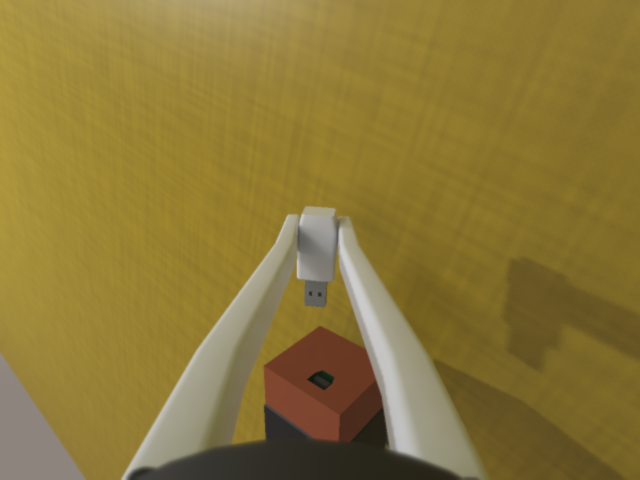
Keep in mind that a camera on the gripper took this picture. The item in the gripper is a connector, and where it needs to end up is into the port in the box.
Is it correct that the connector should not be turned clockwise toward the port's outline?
No
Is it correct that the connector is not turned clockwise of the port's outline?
Yes
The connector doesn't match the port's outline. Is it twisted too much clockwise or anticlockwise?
anticlockwise
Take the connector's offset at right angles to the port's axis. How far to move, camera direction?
15 mm toward the camera.
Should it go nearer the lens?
Yes
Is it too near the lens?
No
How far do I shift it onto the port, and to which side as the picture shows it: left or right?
3 mm to the right
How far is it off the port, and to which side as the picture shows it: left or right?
3 mm to the left
